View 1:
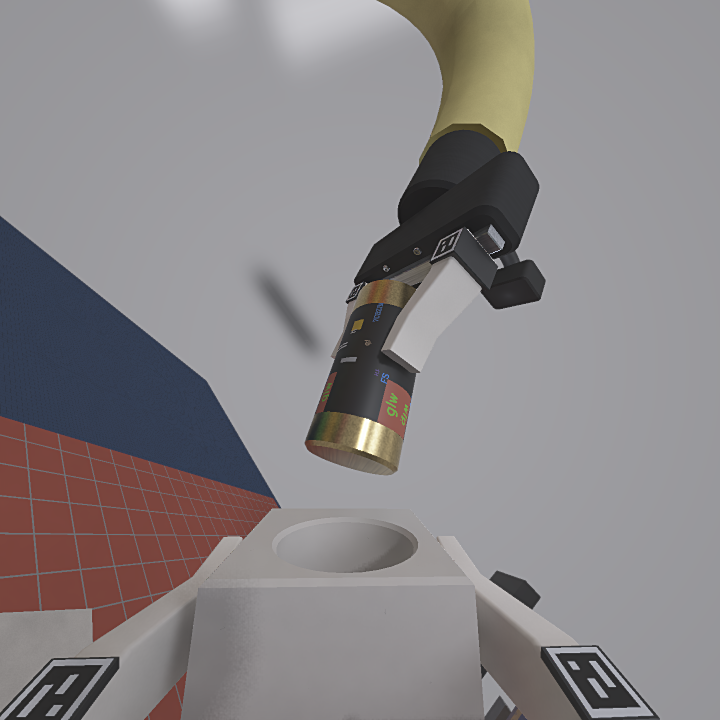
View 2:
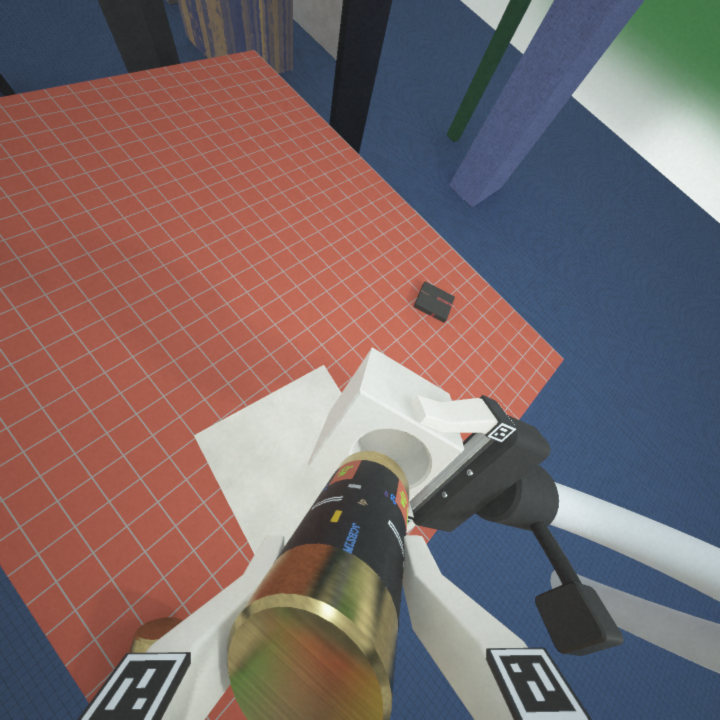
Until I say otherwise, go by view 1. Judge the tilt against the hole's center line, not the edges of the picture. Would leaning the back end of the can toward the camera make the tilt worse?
No
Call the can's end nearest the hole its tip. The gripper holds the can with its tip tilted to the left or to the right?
The tip is tilted to the left.
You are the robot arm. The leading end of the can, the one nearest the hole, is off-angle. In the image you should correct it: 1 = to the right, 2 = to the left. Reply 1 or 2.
1
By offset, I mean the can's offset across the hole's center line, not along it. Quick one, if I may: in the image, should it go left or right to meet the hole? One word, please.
left
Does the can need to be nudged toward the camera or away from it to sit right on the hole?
Toward it
